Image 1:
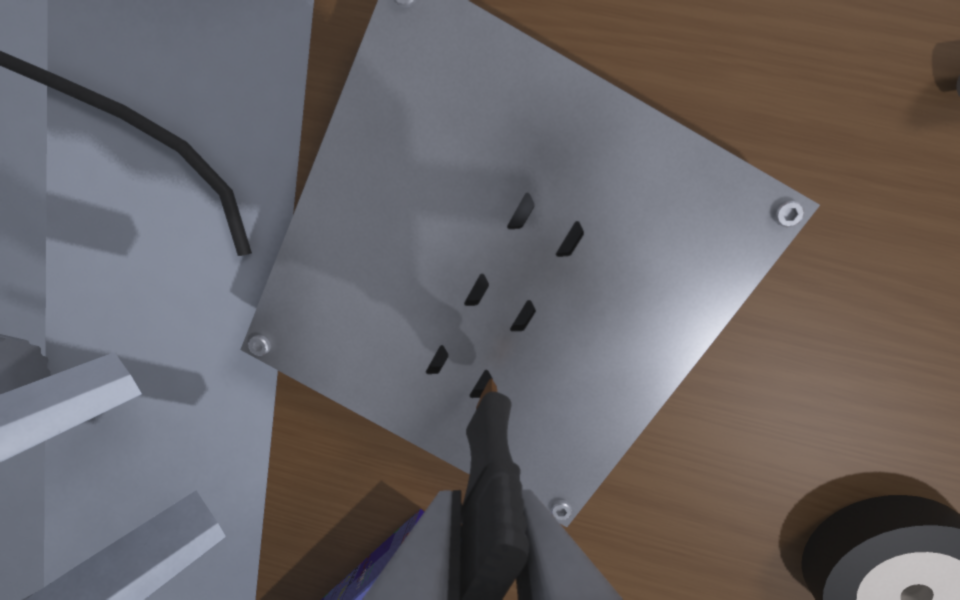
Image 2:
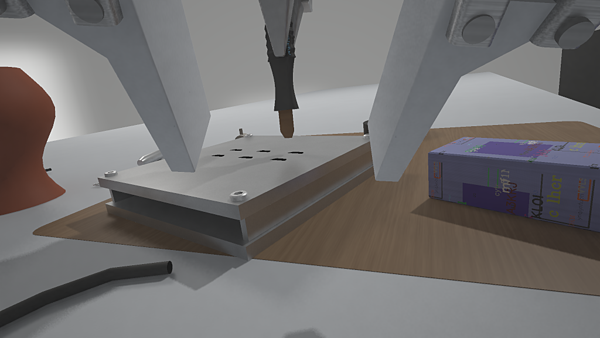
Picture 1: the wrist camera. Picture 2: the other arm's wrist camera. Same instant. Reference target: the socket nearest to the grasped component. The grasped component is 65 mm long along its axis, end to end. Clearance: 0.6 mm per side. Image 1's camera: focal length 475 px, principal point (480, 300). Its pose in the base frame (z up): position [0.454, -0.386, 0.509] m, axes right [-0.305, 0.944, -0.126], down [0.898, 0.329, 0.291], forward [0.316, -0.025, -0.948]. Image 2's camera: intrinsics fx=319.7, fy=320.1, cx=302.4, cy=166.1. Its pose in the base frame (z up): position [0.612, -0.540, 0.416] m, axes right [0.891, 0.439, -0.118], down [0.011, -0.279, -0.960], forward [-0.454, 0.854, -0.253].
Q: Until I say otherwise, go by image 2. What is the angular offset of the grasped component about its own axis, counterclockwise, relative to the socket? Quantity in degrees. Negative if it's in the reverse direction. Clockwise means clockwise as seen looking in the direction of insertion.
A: 3
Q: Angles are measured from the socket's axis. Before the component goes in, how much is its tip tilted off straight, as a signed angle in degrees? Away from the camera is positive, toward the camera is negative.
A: -7°
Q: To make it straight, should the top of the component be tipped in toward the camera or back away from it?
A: It should be tipped 7 degrees in toward the camera.
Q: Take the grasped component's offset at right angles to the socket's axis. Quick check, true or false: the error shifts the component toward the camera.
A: False
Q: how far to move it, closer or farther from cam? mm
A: closer, 3.4 mm
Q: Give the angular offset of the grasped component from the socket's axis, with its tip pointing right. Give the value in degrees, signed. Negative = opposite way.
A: -2
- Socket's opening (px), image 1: (482, 385)
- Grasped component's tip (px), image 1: (487, 387)
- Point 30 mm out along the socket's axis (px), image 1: (467, 441)
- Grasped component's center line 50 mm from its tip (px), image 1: (490, 515)
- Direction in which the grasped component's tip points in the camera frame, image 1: [0.01, -0.30, 0.95]
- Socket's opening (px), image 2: (296, 152)
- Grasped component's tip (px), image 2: (288, 138)
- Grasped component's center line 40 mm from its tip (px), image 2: (282, 67)
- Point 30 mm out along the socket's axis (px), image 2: (289, 100)
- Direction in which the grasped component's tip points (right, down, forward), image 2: [0.09, 0.99, 0.14]
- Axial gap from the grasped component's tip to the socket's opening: 8.5 mm
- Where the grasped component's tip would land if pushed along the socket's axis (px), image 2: (290, 152)
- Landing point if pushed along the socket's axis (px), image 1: (490, 374)
